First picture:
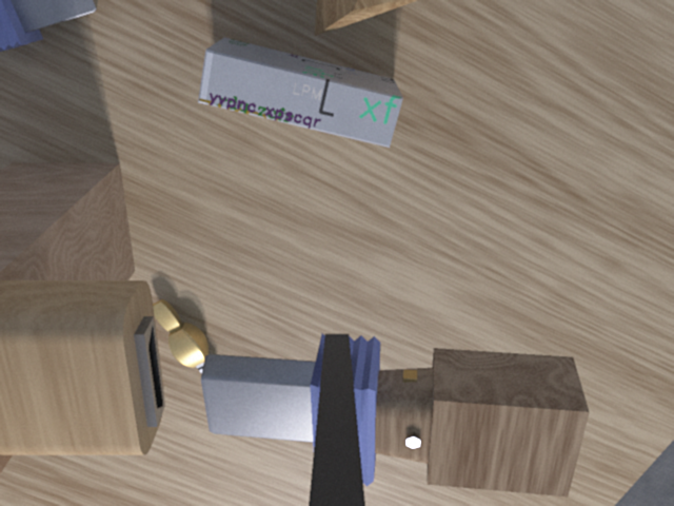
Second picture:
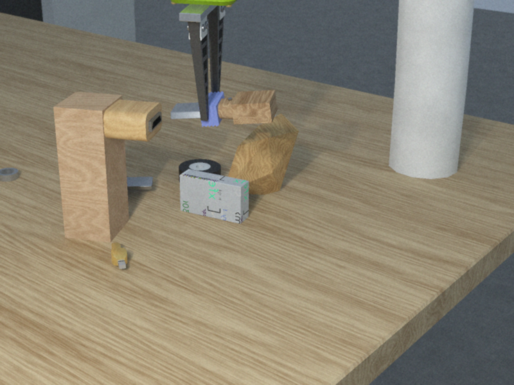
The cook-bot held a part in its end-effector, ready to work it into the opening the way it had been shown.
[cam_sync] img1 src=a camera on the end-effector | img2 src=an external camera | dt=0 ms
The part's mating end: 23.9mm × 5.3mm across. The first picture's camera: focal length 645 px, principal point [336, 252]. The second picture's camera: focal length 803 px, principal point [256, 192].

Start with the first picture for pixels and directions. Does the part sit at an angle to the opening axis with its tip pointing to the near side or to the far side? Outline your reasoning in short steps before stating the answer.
If it were straight, the part would be seen about 79° from end-on
It's seen about 73° from end-on
Its rear end leans 79 - 73 = 6° to the near side, so its tip points to the far side
Final answer: far side
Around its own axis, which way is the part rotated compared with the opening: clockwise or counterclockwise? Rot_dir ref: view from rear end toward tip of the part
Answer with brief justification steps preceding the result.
Across its tip, its midline runs from [202, 363] to [213, 431]
Matched to the opening, that would run from [204, 360] to [211, 435]
So it's rolled about 7° counterclockwise
Final answer: counterclockwise
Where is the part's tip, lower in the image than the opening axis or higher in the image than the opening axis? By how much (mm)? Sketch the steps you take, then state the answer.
Tip at [208, 398], opening at [155, 372]
Gap along the axis ≈ 15.4 mm
Pushed straight in, it lands at [143, 398]
Its miss has a component of 26.8 px toward the bottom of the picture
Scale that way ≈ 4.15 px/mm
Offset = 26.8 / 4.15 = 6.5 mm
Final answer: lower, 6.5 mm
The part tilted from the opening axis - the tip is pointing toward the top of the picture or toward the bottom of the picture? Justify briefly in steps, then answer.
Tip at [208, 398]
50 mm back along its center line: [419, 415]
If it were straight, that would be at [417, 398]
The difference has a component of 15.5 px toward the bottom of the picture
At about 4.39 px/mm, that's 15.5 / 4.39 = 3.5 mm
Its rear end leans asin(3.5 / 50) = 4° that way, so its tip points toward the top of the picture
Final answer: up
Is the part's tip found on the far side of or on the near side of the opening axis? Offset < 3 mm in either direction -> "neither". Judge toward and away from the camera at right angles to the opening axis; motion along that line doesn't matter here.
near side
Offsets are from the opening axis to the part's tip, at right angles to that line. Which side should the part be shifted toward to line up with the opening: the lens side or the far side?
the far side
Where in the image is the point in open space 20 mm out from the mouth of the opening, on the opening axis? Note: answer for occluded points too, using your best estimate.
[234, 372]
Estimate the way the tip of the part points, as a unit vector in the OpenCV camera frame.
[-0.99, -0.05, 0.11]
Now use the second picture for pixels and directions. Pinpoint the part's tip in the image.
[174, 110]
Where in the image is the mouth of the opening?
[156, 121]
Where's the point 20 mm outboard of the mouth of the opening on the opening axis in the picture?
[179, 123]
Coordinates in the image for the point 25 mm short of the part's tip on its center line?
[203, 109]
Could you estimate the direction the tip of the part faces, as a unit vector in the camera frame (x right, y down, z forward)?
[-0.97, 0.02, 0.23]
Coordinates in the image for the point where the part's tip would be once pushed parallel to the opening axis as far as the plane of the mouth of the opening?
[156, 109]
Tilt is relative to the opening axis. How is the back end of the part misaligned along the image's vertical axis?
Tilted up
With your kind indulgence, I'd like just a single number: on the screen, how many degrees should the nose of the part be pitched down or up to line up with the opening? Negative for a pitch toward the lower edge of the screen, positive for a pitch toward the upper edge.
+7°
